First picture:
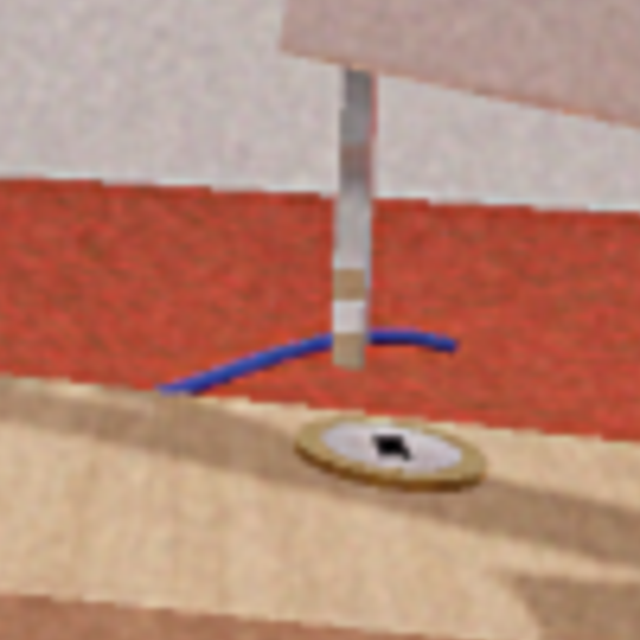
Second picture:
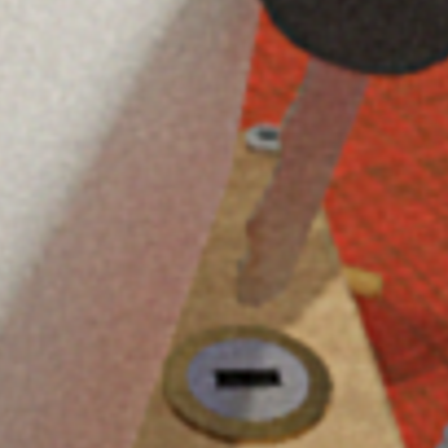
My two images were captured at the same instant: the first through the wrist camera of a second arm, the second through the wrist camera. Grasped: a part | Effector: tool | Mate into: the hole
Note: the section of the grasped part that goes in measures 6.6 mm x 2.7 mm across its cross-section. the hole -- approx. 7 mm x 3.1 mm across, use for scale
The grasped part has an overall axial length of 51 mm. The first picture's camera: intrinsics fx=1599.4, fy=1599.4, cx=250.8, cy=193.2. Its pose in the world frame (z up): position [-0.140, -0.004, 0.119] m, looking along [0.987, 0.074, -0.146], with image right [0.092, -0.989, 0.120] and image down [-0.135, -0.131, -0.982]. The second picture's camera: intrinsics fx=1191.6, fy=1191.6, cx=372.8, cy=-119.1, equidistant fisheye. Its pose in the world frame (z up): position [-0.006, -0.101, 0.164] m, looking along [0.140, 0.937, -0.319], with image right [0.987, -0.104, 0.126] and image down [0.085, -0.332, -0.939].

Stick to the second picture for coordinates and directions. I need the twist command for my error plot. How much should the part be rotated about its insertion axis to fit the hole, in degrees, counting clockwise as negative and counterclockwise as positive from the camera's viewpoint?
12.9°
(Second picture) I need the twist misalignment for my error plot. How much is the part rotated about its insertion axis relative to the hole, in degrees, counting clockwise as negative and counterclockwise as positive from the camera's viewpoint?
-12.9°
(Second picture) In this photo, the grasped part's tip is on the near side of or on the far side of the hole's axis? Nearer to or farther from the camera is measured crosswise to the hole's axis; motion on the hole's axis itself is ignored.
Far side
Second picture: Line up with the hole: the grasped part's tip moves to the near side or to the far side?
Near side
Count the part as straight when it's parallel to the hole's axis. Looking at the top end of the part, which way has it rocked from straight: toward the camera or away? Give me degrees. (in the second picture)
Away from the camera, 6.3°
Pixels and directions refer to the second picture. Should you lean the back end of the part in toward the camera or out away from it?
toward
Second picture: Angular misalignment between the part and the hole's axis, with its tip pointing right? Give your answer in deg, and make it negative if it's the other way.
-13.0
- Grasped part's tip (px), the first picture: (347, 366)
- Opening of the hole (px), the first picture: (391, 446)
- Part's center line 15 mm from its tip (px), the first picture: (354, 201)
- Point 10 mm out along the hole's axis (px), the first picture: (406, 340)
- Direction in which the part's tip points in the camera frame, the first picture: [-0.05, 0.99, -0.10]
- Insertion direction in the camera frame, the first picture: [-0.12, 0.98, 0.15]
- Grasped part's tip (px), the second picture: (247, 298)
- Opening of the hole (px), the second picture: (247, 378)
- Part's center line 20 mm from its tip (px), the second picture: (309, 137)
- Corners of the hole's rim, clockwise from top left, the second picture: (212, 369), (278, 367), (283, 387), (216, 389)
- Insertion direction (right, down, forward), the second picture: [-0.13, 0.94, 0.32]
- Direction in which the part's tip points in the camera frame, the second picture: [-0.34, 0.92, 0.19]
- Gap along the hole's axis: 7.0 mm
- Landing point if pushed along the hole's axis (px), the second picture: (242, 347)
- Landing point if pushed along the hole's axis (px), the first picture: (337, 440)
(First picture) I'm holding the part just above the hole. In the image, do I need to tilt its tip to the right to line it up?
No
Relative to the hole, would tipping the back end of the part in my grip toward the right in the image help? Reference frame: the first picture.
Yes
